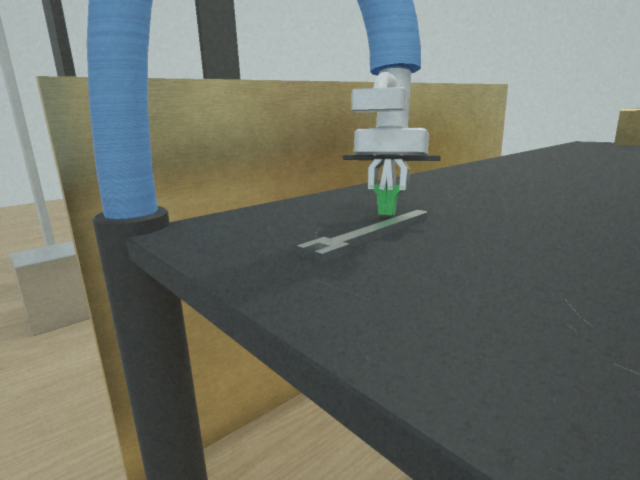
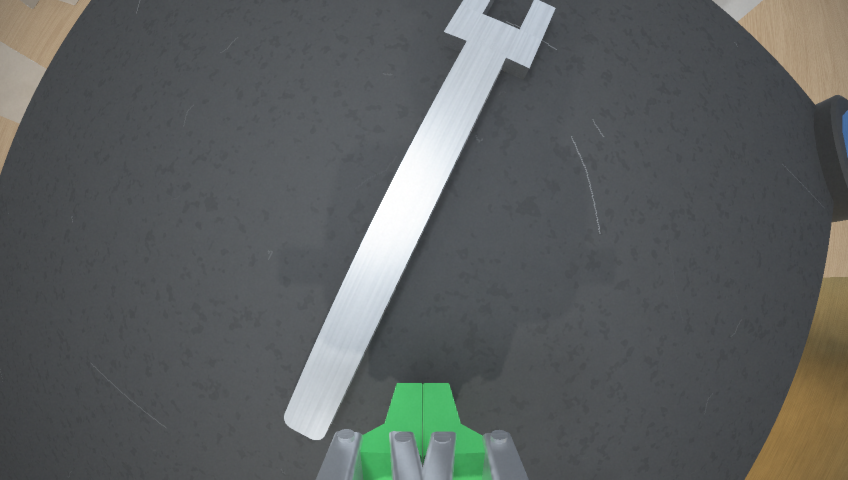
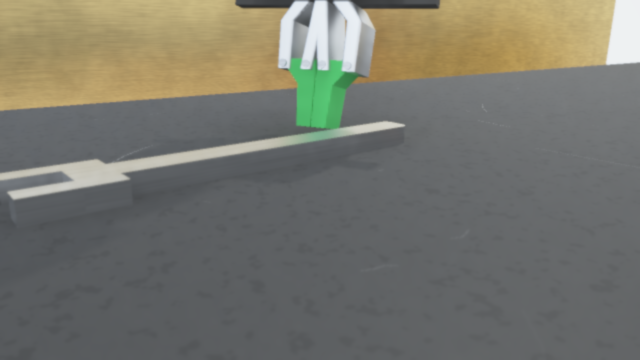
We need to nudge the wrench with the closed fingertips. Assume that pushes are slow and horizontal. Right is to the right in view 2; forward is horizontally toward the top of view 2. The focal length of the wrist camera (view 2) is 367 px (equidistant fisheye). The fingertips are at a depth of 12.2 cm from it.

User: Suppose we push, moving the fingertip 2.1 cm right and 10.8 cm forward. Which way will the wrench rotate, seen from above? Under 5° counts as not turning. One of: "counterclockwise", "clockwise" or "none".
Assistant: none

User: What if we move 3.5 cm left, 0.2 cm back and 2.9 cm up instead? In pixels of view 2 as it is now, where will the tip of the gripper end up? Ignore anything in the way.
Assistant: [305, 442]

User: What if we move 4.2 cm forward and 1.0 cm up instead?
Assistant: [422, 294]
